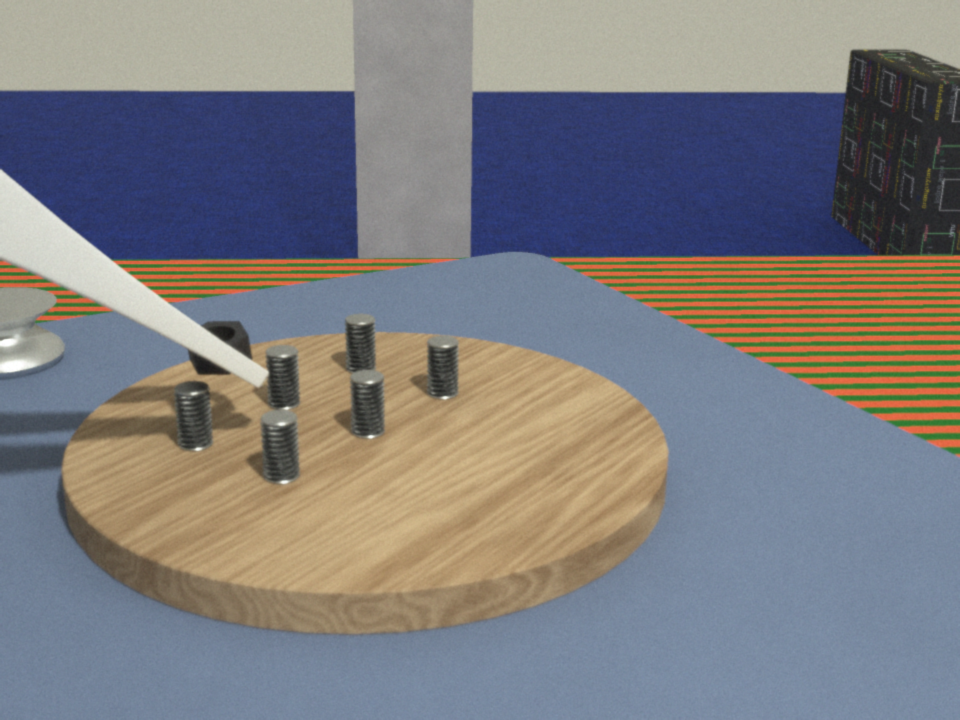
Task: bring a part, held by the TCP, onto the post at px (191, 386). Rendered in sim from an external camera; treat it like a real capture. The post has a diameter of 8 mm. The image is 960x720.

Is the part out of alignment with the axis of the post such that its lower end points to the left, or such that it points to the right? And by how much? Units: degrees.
right, 6°
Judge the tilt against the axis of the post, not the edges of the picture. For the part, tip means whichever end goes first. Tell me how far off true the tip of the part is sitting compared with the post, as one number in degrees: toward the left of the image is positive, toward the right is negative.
-6°
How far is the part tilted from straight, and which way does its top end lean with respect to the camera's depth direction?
8 degrees, top end toward the camera
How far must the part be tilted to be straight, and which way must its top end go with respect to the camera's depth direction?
8 degrees, top end away from the camera
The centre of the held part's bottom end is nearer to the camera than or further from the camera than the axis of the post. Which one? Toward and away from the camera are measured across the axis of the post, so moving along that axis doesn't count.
further
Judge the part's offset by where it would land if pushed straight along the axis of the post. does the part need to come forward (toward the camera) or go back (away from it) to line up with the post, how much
forward, 8.6 mm
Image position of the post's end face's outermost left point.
(173, 388)
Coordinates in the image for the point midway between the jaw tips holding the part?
(235, 361)
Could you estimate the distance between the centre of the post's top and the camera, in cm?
29.1 cm
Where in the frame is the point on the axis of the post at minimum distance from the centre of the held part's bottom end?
(190, 377)
